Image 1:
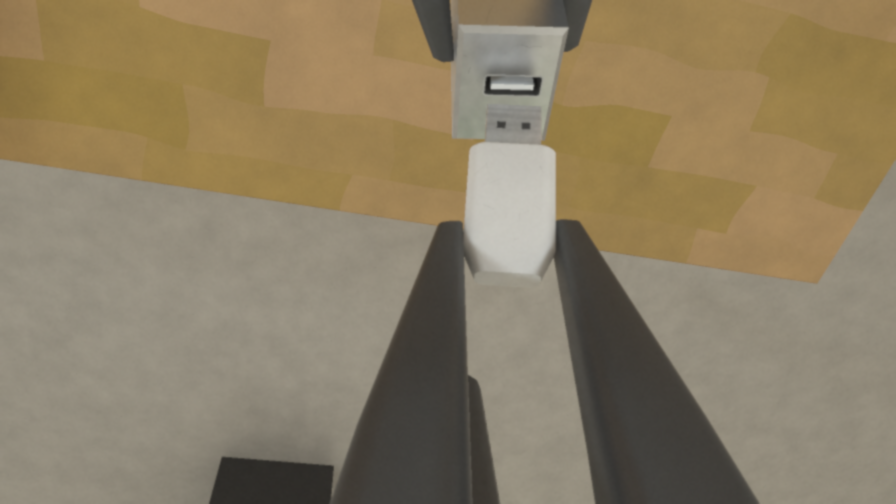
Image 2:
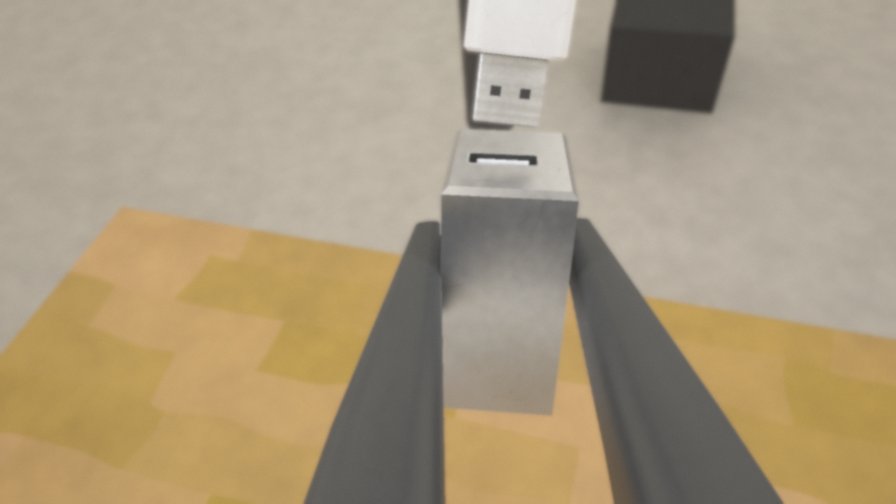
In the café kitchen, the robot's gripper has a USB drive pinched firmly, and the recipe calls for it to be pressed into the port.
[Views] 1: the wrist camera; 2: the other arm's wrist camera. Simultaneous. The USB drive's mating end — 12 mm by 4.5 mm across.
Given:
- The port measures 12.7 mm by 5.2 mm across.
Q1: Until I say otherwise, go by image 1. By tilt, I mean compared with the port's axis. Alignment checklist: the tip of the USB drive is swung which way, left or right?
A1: right
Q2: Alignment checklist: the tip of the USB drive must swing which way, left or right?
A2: left
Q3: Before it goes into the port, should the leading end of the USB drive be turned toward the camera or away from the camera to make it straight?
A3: away
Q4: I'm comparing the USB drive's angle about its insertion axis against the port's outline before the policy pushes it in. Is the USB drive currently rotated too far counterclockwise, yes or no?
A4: Yes.
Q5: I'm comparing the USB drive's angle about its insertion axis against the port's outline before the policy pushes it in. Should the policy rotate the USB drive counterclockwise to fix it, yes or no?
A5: No.
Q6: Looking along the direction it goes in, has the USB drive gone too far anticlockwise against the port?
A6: Yes
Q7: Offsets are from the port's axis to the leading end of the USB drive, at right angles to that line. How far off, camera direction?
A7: 2 mm too far from the camera.
